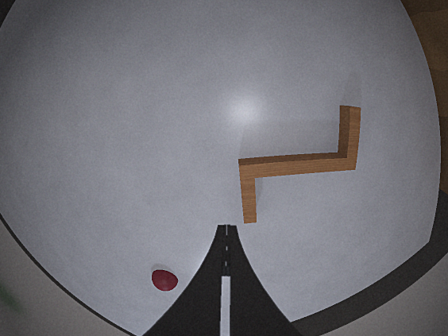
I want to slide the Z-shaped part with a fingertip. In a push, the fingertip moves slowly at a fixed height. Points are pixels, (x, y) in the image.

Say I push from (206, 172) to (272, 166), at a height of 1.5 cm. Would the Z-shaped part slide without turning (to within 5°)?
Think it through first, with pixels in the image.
In the image, it goes mostly right.
The center of mass is at (300, 163).
The push's line passes through the center of mass.
Pushing right, through the center of mass, slides it with almost no turn.
Answer: Yes
